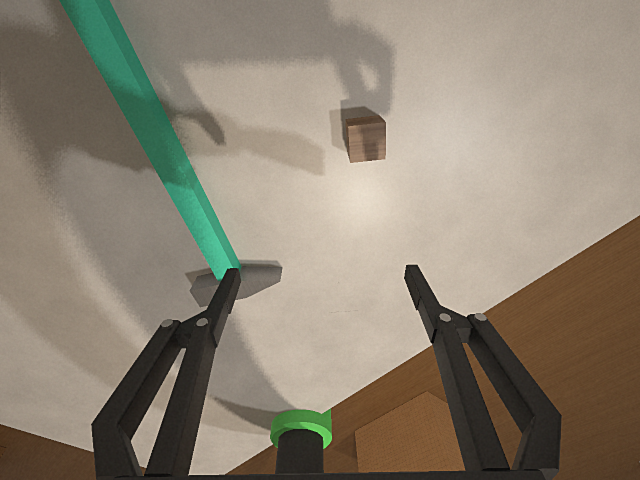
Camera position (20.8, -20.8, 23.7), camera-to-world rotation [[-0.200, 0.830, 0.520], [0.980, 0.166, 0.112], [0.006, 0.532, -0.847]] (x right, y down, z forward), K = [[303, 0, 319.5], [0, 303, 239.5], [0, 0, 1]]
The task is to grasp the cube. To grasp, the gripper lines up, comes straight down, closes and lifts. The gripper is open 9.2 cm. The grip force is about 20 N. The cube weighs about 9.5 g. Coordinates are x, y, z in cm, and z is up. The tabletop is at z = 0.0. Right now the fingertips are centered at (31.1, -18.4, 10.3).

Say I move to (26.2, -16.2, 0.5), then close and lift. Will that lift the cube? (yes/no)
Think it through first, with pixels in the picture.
Open fingertips: (301, 147) and (423, 144)
Their height above the table: 0.5 cm
Way in: clear.
The fingers overlap it by 2.0 cm from their tips.
Width at the pads: 2.5 cm
Once gripped, the pads press on it head-on.
Weight: about 9.5 g
Center of mass: (365, 138), 0.8 cm horizontally from the middle of where it's gripped
The pads can hold that.
Answer: yes
